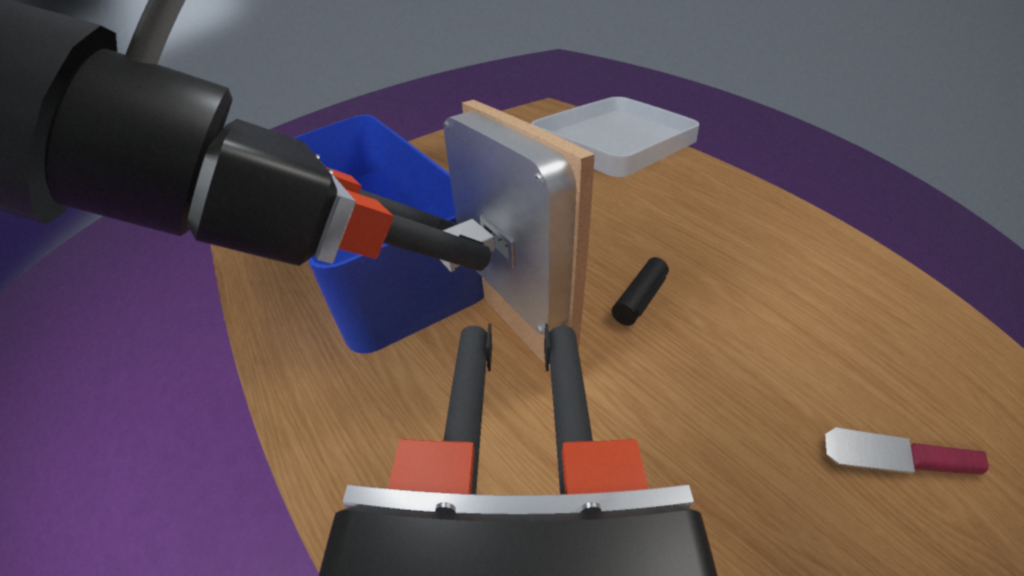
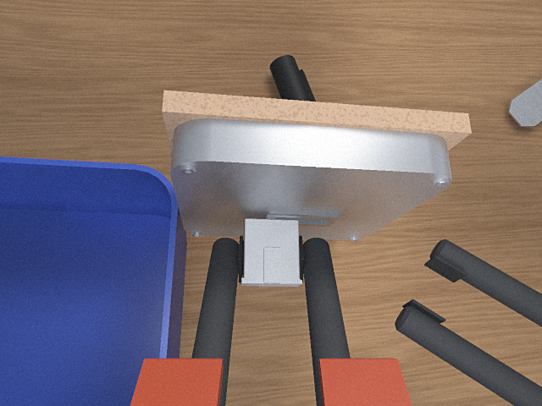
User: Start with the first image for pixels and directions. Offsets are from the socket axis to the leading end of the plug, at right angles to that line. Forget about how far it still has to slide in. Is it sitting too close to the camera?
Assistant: No
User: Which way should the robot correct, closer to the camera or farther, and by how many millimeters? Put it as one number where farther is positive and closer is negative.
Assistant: -10.4 mm
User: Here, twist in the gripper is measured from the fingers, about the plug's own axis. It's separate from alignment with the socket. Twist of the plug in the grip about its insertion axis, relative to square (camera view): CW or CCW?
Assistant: CW
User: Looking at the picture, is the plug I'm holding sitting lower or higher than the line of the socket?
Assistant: higher
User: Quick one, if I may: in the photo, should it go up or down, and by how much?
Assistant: Down, 5.5 mm
